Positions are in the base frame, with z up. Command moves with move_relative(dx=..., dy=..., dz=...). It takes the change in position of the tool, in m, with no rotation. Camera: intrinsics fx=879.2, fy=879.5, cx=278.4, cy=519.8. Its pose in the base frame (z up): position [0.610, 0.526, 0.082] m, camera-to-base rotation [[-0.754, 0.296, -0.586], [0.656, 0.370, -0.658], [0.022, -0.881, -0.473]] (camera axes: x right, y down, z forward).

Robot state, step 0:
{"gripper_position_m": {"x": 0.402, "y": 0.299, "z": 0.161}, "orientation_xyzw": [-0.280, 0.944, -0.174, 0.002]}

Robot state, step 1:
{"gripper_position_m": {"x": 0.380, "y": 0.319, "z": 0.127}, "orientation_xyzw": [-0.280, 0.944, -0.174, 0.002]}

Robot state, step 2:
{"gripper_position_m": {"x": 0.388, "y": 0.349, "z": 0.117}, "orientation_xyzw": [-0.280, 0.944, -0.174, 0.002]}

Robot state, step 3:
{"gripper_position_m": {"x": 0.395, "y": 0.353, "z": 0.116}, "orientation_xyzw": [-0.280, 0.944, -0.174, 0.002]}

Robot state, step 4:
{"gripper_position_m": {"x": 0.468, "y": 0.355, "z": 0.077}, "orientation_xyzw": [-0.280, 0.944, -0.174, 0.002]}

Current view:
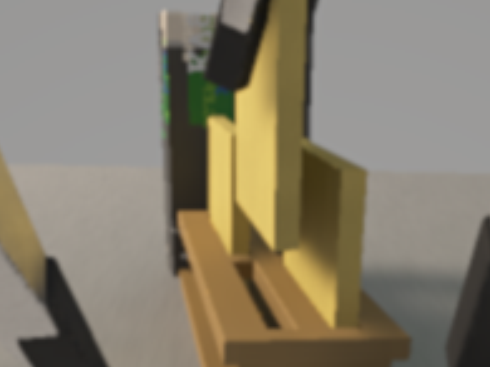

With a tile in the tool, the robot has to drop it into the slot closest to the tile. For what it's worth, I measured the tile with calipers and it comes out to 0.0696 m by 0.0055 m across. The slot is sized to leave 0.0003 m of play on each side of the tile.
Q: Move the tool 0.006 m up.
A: move_relative(dx=0.000, dy=0.000, dz=0.006)
